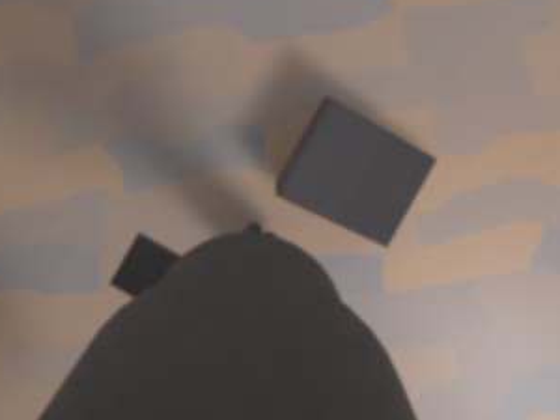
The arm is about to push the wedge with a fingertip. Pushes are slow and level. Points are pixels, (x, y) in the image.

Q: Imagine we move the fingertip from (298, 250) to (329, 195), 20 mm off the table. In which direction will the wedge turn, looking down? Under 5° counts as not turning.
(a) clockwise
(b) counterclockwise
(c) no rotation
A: c
